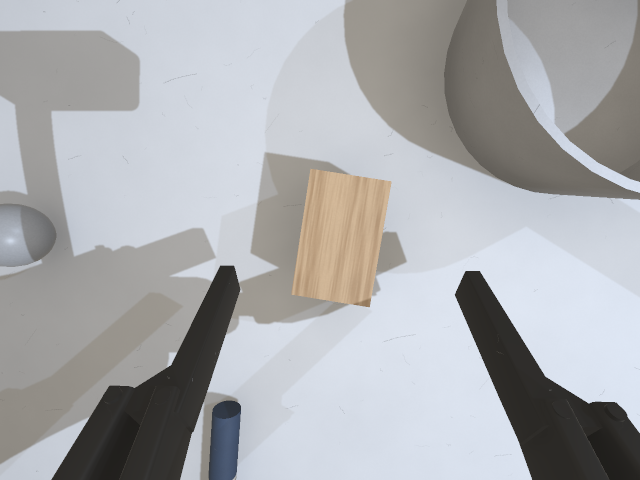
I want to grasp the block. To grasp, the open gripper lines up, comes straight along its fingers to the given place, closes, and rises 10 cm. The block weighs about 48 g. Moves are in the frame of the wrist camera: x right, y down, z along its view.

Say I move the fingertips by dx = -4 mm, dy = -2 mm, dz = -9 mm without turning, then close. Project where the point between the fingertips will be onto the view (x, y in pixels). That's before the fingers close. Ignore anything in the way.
(340, 279)

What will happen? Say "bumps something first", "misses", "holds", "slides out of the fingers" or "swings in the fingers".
misses

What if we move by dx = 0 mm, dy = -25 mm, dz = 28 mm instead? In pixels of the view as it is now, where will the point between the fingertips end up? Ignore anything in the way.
(342, 229)

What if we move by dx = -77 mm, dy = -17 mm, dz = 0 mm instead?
(183, 244)
